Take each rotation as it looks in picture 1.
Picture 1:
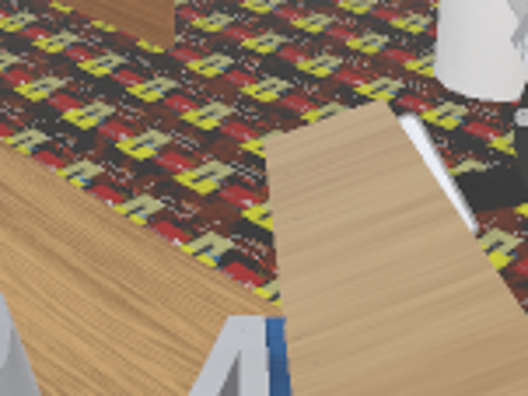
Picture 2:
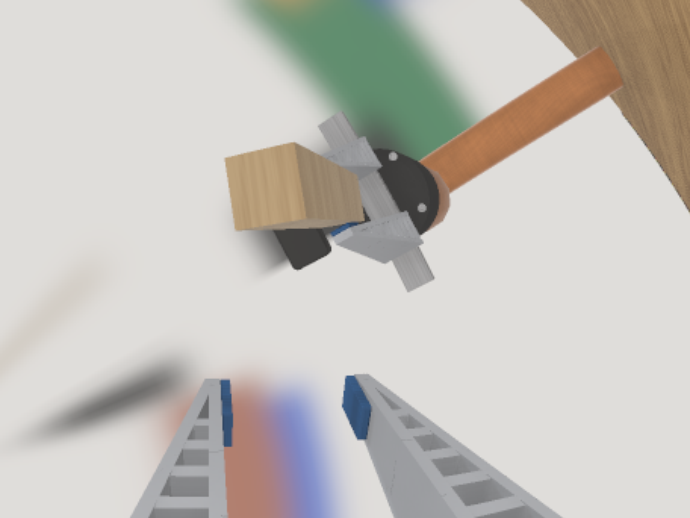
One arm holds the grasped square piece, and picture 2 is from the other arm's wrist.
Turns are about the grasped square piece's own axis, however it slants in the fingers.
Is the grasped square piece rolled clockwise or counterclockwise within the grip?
counterclockwise
